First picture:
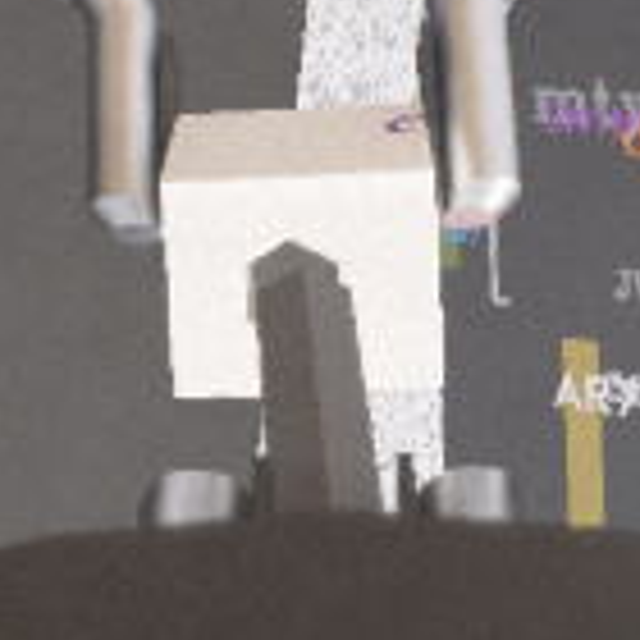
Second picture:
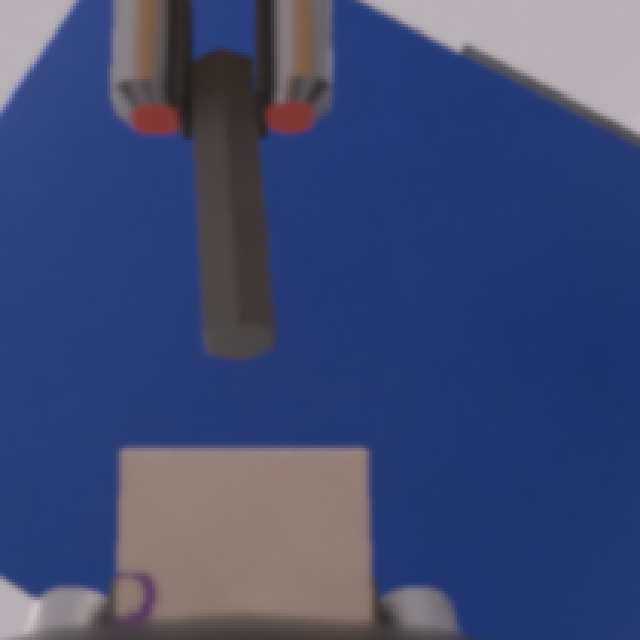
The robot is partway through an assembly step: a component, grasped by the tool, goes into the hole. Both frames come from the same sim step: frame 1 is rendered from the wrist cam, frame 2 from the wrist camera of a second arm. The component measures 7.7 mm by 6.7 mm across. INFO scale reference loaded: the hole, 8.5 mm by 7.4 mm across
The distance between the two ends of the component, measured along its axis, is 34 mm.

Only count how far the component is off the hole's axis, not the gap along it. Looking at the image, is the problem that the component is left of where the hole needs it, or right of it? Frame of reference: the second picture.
It's left of it.
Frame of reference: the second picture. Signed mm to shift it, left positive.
-1.3 mm
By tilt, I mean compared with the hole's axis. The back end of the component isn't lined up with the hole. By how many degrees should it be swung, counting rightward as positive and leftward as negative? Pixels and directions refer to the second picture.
+4°
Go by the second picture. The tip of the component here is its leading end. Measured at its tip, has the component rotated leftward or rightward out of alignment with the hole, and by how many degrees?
Rightward, 4°
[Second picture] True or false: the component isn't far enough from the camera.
True
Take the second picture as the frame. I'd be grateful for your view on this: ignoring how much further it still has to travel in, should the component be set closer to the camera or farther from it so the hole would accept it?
farther
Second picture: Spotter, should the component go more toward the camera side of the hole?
No
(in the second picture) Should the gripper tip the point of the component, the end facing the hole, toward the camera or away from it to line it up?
Away from it
